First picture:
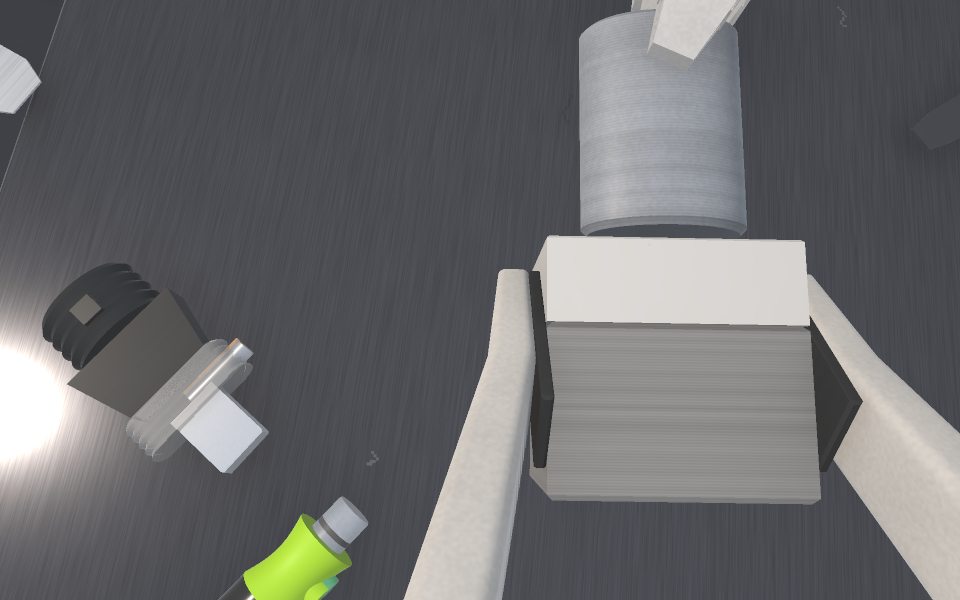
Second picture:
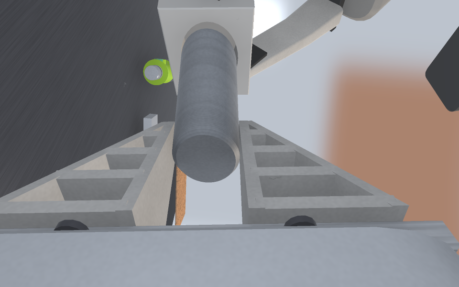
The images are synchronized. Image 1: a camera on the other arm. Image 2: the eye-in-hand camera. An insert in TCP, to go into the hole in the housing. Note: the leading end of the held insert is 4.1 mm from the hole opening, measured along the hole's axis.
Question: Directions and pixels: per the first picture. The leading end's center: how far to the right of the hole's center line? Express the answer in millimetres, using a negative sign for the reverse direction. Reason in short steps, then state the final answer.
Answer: Leading end at (663, 236), hole at (651, 258)
Gap along the axis ≈ 4.1 mm
Pushed straight in, it lands at (663, 258)
Its miss has a component of 12.5 px right
Scale that way ≈ 5.68 px/mm
Offset = 12.5 / 5.68 = 2.2 mm
=> 2.2
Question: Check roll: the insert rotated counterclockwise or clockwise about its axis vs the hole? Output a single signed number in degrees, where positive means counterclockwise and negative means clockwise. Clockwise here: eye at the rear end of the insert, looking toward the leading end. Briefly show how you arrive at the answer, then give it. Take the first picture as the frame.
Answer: Across its leading end, its midline runs from (588, 235) to (737, 238)
Matched to the hole, that would run from (588, 235) to (737, 238)
So it's rolled about 0°
=> 0
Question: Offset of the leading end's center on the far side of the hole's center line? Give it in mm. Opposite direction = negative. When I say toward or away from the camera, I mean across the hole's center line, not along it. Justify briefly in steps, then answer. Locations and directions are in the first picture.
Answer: The first picture: leading end at (663, 236), hole at (651, 258)
The second picture: leading end at (209, 61), hole at (209, 58)
Let g be the gap along the axis, d the offset away from the first picture's camera, and s the offset to the right in the first picture
s ≈ 2.2 mm
In the first picture it looks 3.9 mm out along the axis: 0.98 g - 0.22 d = 3.9
In the second picture it looks -0.2 mm across the axis (right is positive): -0.98 d + 0.19 s = -0.2
Solving: g = 4.1 mm, d = 0.6 mm
=> 0.6
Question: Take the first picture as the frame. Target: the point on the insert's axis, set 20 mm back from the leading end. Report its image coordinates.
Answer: (660, 133)
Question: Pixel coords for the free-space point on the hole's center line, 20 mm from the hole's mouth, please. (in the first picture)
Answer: (648, 153)
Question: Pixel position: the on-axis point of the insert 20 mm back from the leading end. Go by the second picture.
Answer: (207, 106)
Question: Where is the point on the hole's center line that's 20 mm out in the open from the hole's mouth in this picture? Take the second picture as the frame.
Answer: (208, 101)
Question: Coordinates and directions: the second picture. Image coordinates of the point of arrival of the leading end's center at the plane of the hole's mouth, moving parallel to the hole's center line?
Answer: (209, 53)
